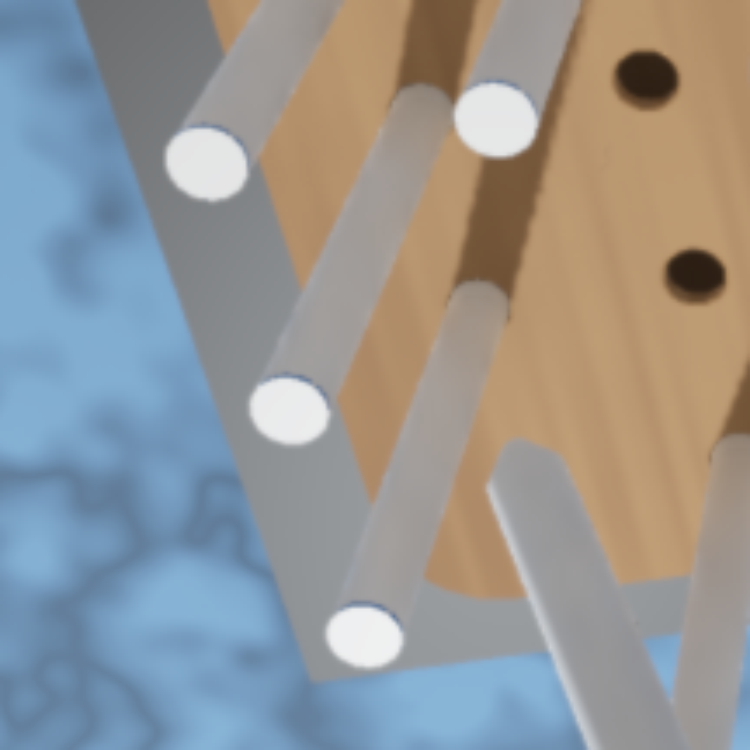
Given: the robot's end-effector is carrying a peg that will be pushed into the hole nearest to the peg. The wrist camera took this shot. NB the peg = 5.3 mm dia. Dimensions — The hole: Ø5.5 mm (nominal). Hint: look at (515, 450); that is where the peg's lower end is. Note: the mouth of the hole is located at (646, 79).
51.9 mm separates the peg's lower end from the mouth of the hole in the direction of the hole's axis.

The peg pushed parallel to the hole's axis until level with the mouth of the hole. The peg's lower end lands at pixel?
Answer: (619, 97)
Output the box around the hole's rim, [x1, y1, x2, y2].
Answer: [614, 50, 678, 108]
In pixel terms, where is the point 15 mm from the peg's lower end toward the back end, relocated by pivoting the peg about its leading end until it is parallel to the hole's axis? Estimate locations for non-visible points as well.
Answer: (473, 593)
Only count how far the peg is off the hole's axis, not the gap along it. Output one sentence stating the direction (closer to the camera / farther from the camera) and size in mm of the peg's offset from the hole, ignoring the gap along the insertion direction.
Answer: The peg is 2.3 mm farther from the camera.
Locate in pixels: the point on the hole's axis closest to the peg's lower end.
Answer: (549, 429)
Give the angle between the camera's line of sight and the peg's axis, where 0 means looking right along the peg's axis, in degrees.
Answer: 42
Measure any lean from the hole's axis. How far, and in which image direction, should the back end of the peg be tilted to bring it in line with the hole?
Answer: 25° to the left
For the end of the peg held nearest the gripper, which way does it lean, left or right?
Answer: right
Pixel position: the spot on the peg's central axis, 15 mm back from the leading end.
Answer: (578, 601)
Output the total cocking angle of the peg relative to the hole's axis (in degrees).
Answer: 25
